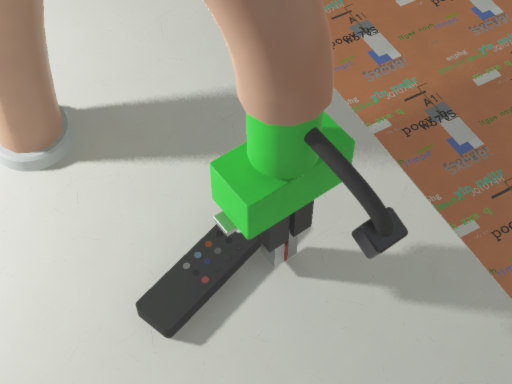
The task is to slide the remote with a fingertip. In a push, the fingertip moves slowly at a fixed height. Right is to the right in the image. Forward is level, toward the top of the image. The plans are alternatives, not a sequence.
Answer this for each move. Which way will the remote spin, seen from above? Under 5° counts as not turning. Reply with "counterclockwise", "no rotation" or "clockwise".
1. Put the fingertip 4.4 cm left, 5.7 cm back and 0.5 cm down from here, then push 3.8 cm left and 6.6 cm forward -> clockwise
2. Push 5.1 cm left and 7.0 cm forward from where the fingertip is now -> counterclockwise
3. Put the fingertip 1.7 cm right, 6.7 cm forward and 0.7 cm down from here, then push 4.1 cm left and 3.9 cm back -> no rotation
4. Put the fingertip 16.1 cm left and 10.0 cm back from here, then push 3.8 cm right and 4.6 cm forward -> no rotation
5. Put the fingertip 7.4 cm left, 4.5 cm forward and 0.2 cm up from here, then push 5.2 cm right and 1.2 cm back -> clockwise
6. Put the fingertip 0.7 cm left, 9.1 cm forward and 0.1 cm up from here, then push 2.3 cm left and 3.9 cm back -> no rotation
